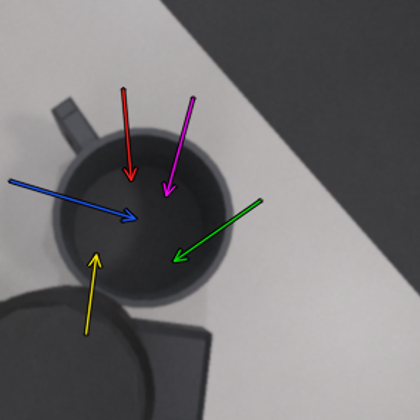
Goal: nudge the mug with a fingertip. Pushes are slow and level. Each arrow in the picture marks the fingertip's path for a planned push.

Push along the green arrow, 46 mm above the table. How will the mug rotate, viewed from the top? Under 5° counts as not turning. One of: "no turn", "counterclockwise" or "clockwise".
clockwise
